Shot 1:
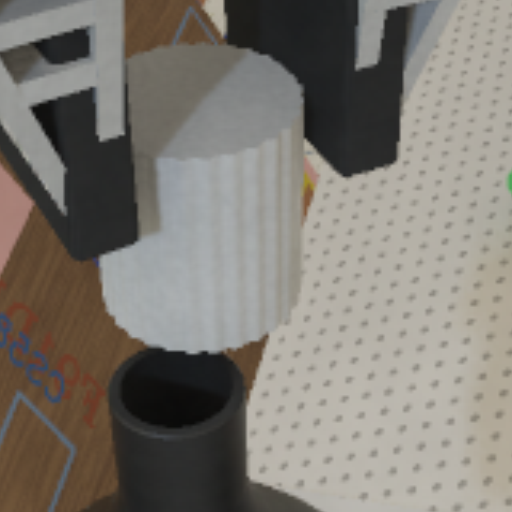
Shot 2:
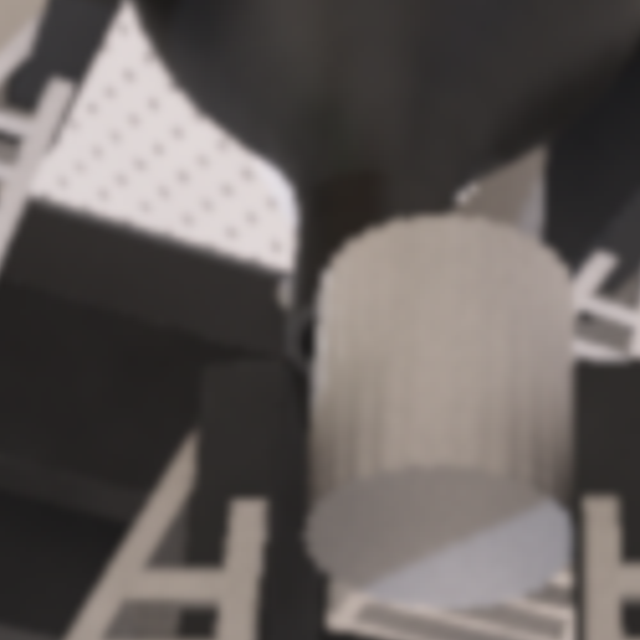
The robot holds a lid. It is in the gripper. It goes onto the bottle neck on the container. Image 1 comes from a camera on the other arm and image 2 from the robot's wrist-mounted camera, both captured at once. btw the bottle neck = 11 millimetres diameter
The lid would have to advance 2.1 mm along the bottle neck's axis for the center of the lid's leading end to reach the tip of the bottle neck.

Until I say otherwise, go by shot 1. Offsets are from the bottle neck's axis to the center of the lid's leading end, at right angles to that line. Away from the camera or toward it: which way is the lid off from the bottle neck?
away
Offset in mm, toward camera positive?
-9.6 mm
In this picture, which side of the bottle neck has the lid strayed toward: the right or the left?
It has strayed toward the right.
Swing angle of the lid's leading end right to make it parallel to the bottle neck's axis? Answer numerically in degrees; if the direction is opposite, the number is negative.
0.0
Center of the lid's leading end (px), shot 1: (202, 286)
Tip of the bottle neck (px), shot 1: (176, 386)
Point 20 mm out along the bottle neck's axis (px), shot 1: (161, 179)
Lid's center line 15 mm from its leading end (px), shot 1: (195, 135)
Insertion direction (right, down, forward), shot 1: [0.00, 0.59, 0.80]
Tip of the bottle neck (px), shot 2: (365, 346)
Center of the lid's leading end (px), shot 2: (447, 297)
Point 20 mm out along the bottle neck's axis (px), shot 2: (351, 601)
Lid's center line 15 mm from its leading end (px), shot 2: (441, 492)
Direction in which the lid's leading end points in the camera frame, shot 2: [-0.01, -0.84, 0.55]
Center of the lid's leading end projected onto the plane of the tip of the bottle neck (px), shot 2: (448, 272)
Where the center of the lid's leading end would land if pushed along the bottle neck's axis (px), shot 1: (203, 305)
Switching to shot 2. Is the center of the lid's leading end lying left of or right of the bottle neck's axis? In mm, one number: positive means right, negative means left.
+5.3
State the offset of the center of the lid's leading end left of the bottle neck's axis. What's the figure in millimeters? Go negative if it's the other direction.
-5.3
